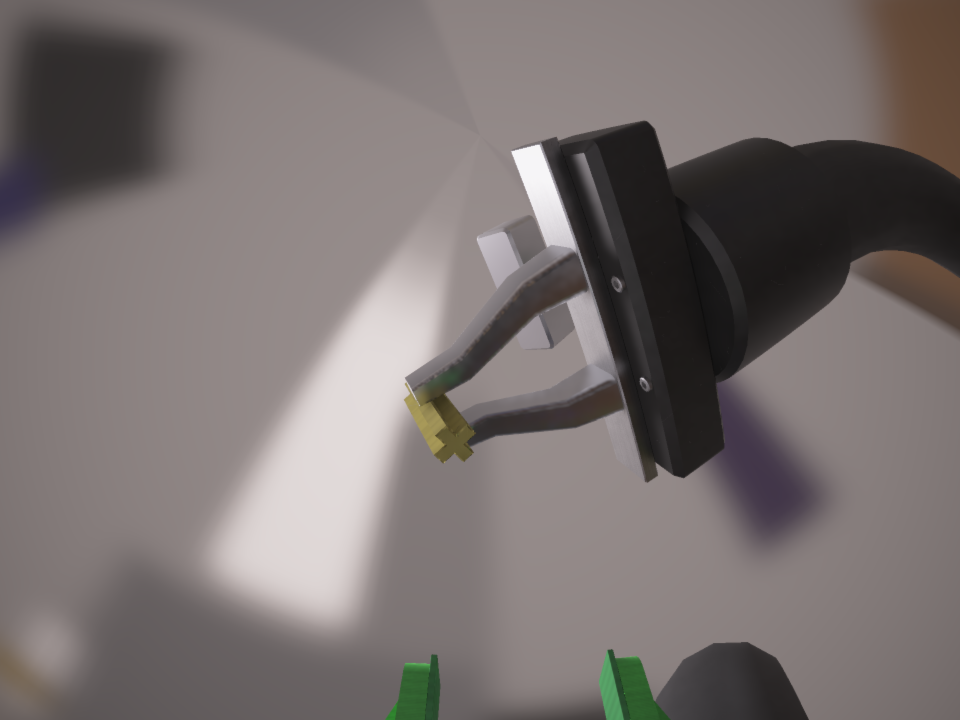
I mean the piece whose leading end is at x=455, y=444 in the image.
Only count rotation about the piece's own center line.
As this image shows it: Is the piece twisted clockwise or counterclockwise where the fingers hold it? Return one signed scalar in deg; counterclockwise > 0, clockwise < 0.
17

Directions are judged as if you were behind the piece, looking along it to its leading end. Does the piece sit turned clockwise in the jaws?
yes
